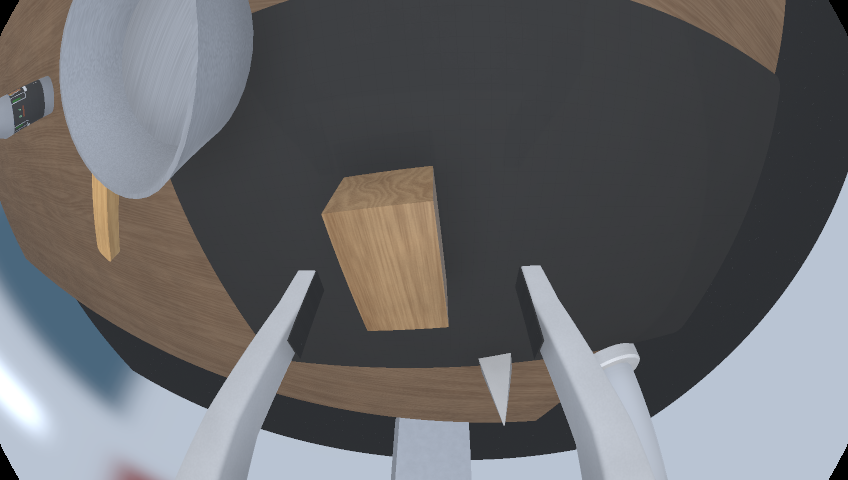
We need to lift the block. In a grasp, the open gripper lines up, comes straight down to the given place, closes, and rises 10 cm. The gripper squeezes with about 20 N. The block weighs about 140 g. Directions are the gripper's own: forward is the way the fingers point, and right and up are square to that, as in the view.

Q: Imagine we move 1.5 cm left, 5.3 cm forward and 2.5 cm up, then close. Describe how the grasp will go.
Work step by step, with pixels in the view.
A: Open fingertips: (315, 186) and (474, 178)
Their height above the table: 1.5 cm
Way in: clear.
The fingers overlap it by 3.0 cm from their tips.
Width at the pads: 5.5 cm
Once gripped, the pads press on it head-on.
Weight: about 140 g
Center of mass: (396, 255), 4.6 cm horizontally from the middle of where it's gripped
The pads can hold that.
Answer: It's held firmly, and lifts cleanly.
